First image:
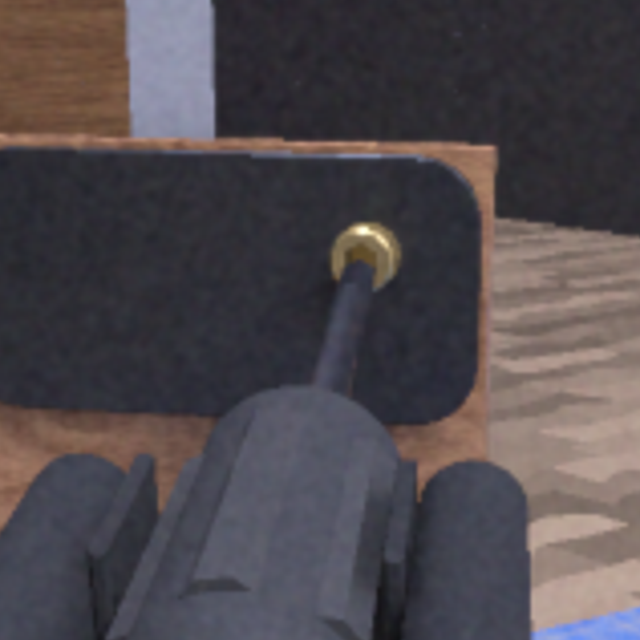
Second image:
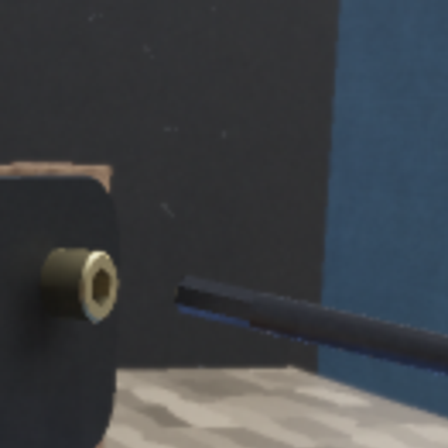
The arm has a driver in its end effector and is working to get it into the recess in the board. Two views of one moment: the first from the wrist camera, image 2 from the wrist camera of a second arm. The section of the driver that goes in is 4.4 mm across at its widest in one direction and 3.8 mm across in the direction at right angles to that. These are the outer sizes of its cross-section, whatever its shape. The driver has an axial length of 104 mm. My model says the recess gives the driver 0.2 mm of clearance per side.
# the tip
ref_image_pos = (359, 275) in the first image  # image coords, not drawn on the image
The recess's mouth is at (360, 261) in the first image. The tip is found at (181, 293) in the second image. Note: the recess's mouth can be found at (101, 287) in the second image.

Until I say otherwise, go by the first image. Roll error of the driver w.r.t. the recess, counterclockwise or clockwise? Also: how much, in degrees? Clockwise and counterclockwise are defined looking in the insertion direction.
Can't tell exactly from this view: somewhere between 6° clockwise and 22° counterclockwise. I'd look again from closer, or from another side.
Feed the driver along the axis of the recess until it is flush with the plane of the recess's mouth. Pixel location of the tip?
(373, 262)
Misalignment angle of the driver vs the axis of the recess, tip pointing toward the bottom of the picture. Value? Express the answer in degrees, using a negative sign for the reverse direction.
-8
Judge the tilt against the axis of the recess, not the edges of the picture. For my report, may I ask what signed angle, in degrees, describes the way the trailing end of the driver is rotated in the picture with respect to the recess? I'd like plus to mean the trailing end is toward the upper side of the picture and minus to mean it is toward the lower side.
-8°
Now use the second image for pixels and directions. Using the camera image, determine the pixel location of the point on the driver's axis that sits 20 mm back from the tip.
(334, 329)
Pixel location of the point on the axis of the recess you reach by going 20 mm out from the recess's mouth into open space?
(244, 299)
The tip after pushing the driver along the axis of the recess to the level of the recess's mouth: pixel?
(108, 286)
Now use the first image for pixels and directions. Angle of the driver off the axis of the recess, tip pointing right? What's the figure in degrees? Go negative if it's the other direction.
-5
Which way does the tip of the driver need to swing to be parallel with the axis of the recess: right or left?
Right
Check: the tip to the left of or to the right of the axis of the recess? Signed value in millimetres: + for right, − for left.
2
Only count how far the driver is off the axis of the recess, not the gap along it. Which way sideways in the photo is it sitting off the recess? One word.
right
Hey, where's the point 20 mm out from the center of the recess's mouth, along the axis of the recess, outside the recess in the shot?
(331, 287)
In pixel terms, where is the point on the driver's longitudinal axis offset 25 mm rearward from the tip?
(340, 343)
